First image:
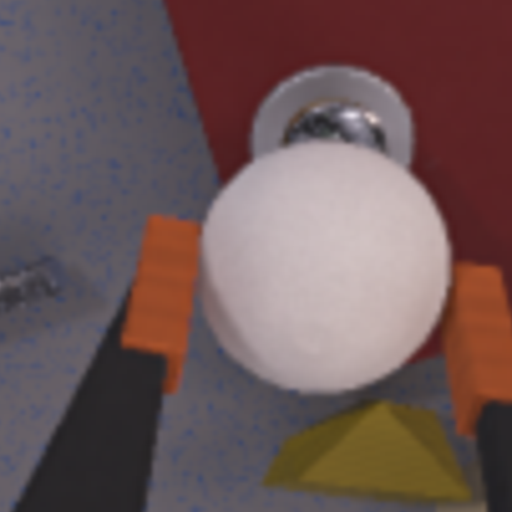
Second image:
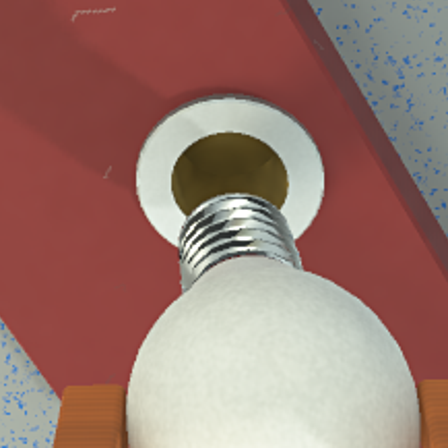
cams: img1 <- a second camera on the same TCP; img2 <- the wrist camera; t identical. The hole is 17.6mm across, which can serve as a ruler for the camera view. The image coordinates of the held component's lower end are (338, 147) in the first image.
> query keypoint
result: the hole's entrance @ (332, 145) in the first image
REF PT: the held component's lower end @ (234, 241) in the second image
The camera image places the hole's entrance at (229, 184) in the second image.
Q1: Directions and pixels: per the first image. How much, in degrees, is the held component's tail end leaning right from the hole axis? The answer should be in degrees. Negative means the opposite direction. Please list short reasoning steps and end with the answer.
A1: Leading end at (338, 147)
50 mm back along its center line: (315, 318)
If it were straight, that would be at (357, 317)
The difference has a component of 41.5 px left
At about 8.07 px/mm, that's 41.5 / 8.07 = 5.1 mm
Its tail end leans asin(5.1 / 50) = 6° that way, so its leading end points right
So: -6
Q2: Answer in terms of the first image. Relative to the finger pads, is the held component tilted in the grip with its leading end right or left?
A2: Right
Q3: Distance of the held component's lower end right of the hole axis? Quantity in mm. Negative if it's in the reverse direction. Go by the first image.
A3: 0.9
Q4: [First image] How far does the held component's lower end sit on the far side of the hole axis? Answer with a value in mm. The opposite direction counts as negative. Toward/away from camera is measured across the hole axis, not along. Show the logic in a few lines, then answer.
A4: The first image: leading end at (338, 147), hole at (332, 145)
The second image: leading end at (234, 241), hole at (229, 184)
Let g be the gap along the axis, d the offset away from the first image's camera, and s the offset to the right in the first image
s ≈ 0.9 mm
In the first image it looks 0.4 mm out along the axis: 0.42 g + 0.91 d = 0.4
In the second image it looks 8.2 mm out along the axis: 0.52 g - 0.8 d + 0.29 s = 8.2
Solving: g = 9.3 mm, d = -3.9 mm
So: -3.9
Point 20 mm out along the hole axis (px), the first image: (338, 200)
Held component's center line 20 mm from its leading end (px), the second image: (252, 325)
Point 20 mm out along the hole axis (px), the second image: (231, 262)
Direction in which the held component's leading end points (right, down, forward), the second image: [-0.01, -0.33, 0.94]
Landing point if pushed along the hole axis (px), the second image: (233, 206)
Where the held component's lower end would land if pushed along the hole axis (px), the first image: (335, 124)
